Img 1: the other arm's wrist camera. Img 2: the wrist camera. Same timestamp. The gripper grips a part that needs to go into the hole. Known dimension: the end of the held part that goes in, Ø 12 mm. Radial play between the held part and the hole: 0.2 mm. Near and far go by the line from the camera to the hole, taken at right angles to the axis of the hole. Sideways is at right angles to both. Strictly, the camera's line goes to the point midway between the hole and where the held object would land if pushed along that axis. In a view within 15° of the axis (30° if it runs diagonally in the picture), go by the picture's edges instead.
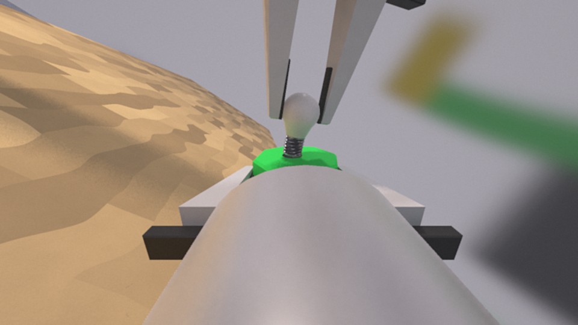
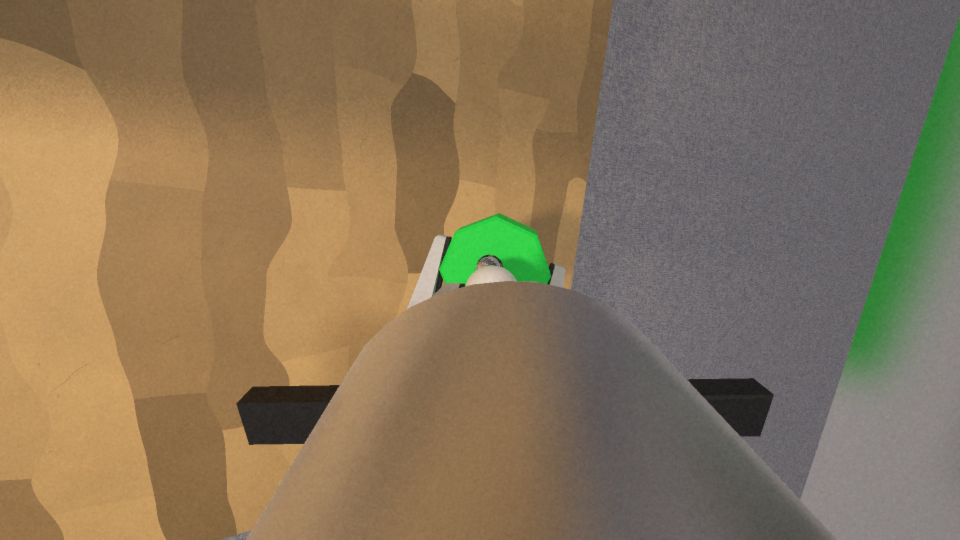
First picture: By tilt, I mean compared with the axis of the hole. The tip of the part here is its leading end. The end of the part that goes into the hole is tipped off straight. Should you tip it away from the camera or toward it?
toward
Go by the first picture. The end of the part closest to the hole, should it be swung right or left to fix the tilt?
It should be swung right.
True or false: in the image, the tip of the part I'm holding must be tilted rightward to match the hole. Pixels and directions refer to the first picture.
True
